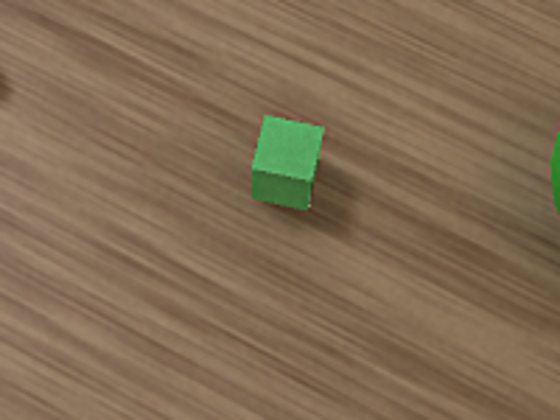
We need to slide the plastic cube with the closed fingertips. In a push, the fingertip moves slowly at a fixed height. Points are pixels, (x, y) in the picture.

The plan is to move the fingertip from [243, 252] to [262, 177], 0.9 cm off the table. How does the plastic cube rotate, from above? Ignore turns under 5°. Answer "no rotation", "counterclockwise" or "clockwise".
clockwise
